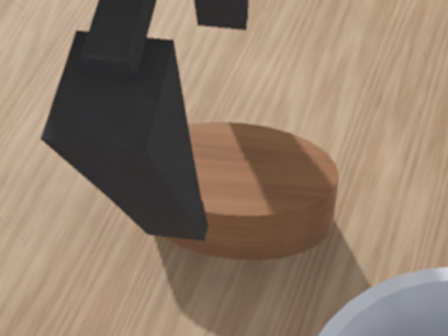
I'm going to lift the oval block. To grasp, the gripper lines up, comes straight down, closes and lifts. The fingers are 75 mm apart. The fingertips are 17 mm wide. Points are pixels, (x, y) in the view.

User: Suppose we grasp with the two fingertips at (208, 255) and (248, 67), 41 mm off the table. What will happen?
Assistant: The fingers miss it, and close on air.
